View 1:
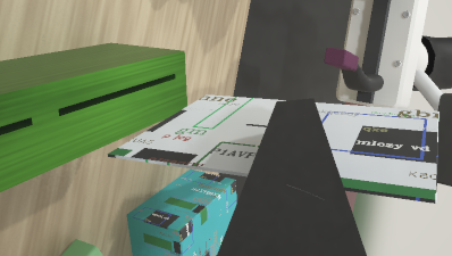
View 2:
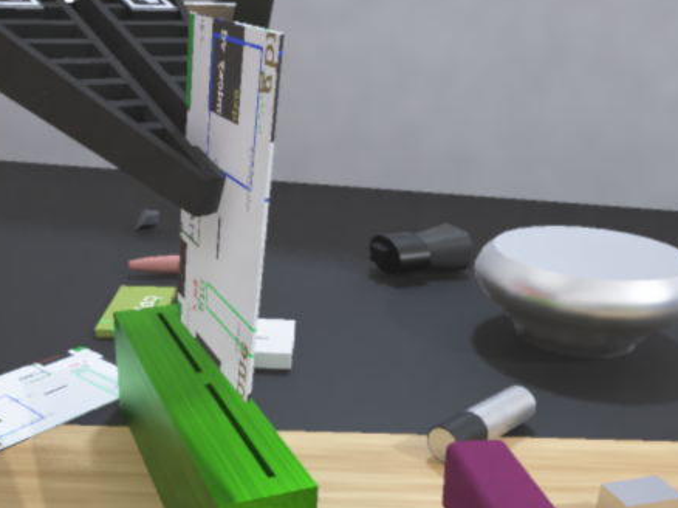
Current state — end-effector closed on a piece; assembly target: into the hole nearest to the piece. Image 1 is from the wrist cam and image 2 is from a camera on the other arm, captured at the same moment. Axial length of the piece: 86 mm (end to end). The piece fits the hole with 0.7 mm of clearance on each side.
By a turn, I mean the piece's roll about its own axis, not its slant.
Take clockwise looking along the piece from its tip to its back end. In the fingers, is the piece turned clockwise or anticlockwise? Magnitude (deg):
anticlockwise, 13°
